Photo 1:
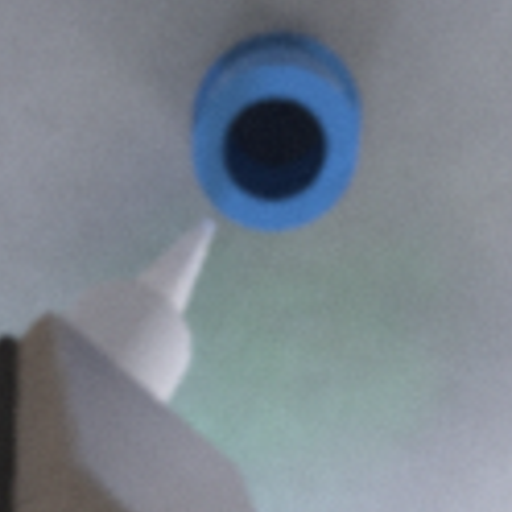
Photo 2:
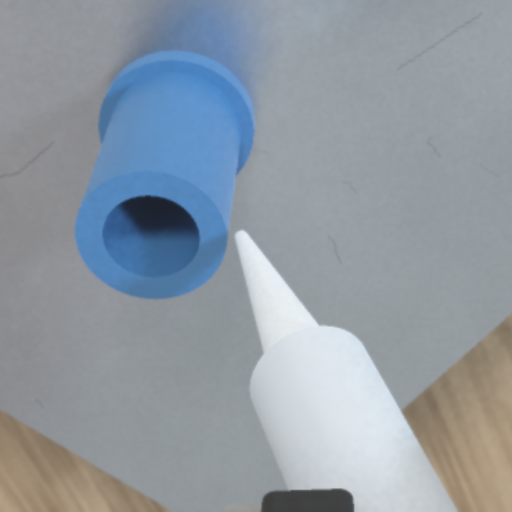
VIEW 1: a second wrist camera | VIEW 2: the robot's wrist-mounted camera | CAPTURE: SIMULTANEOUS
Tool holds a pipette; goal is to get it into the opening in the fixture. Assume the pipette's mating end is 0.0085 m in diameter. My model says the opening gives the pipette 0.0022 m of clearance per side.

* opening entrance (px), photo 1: (274, 149)
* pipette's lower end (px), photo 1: (207, 225)
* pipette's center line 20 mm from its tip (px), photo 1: (160, 292)
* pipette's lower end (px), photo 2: (240, 236)
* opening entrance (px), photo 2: (151, 237)
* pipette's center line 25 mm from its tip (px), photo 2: (293, 343)
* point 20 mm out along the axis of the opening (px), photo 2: (130, 325)
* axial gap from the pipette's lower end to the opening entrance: 1 mm
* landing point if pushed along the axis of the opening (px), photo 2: (241, 230)
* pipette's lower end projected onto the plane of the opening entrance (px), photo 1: (208, 223)

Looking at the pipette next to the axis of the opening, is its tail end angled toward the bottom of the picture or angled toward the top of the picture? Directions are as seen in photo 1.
down

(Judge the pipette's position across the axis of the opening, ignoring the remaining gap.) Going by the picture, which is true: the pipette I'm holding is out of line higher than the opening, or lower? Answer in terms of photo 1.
lower

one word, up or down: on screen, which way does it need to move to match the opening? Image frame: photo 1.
up

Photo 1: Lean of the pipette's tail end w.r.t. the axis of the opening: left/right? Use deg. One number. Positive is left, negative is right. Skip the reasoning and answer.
12

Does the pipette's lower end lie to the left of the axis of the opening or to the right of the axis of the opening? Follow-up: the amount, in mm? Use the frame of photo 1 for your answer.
8 mm left
